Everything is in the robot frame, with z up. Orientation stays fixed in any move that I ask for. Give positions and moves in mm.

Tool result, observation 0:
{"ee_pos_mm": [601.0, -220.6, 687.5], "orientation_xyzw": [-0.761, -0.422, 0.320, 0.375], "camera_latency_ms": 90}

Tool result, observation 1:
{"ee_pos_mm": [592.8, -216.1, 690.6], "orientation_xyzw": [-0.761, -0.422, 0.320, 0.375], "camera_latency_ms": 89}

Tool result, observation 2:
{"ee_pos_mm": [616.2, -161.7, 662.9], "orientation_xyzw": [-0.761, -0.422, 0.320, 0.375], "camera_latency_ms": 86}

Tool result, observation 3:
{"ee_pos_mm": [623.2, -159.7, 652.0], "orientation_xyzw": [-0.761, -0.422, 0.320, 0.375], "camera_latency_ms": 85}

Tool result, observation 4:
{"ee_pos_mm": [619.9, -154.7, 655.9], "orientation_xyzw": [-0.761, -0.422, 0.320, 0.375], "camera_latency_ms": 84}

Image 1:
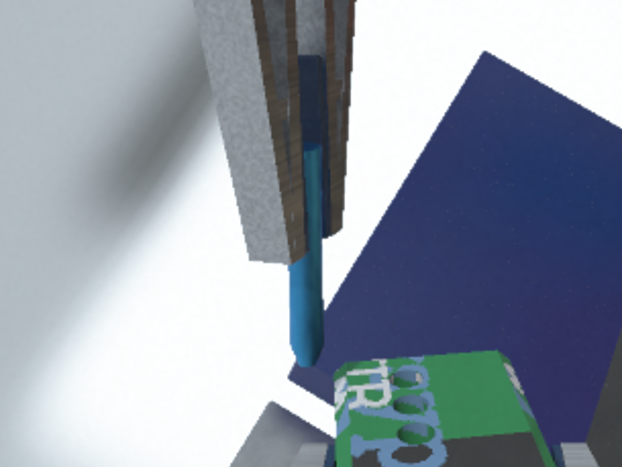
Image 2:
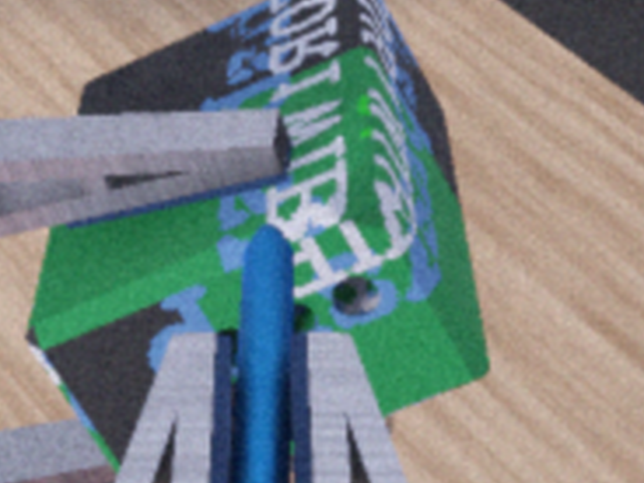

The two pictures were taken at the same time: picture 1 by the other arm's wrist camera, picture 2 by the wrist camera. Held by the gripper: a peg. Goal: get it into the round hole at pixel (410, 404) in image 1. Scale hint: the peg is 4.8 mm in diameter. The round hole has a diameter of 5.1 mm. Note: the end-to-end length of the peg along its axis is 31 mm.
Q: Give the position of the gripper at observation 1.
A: [592.8, -216.1, 690.6]
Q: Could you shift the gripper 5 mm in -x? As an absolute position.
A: [614.9, -154.7, 655.9]
